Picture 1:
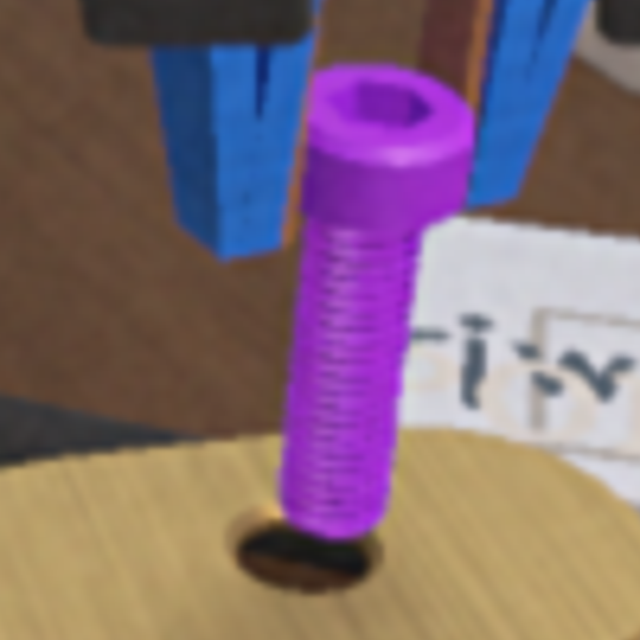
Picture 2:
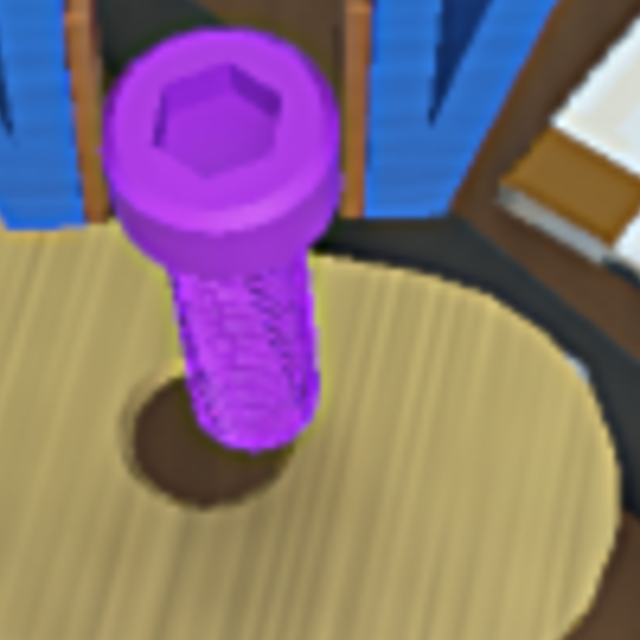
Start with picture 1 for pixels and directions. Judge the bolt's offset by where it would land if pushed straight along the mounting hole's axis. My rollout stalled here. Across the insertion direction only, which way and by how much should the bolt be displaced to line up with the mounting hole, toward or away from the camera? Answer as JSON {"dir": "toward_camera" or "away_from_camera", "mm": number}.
{"dir": "toward_camera", "mm": 3.1}
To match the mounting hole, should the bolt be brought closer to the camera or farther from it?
Closer
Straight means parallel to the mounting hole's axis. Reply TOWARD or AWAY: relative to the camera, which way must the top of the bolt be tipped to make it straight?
AWAY
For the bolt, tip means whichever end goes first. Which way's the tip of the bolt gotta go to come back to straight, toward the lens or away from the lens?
Toward
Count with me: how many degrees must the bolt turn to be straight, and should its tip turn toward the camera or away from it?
4 degrees, toward the camera.
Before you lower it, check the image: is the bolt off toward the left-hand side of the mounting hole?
No
